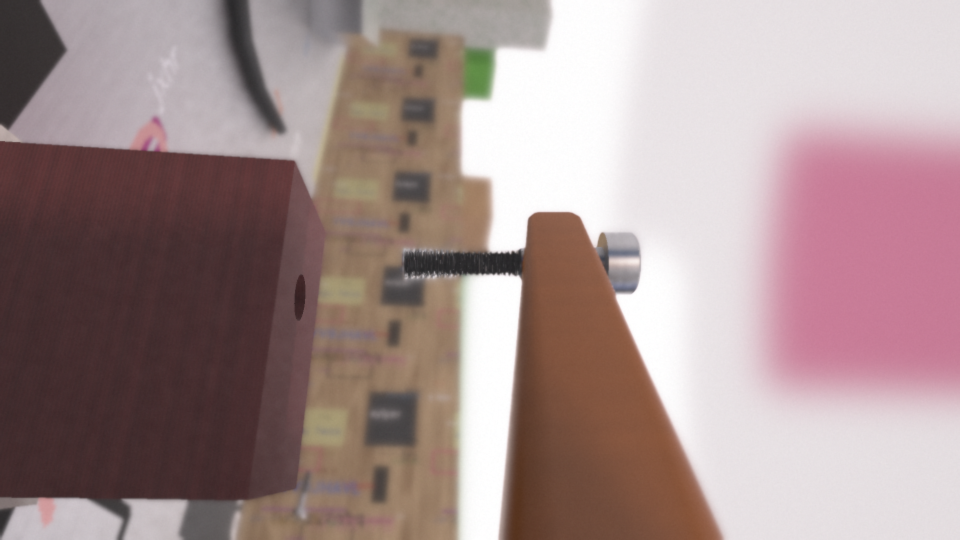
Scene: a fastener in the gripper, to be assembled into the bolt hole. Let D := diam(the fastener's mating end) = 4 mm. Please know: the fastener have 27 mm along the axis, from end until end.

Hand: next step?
Swing the fastener's tail end 3° toward the bottom of the picture and 5° away from the viewer, pivoting on its tip. Move the fastener 4.6 mm toward the bottom of the picture and 1.4 mm away from the viewer. Then slide it straight in.
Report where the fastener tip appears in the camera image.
(403, 263)
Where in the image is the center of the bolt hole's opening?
(300, 297)
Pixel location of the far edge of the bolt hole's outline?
(305, 296)
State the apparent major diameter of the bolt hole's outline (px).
47 px
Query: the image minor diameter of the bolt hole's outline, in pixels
11 px
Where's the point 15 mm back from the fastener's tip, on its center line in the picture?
(531, 263)
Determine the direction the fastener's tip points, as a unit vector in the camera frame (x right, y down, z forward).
[-1.00, 0.00, 0.00]
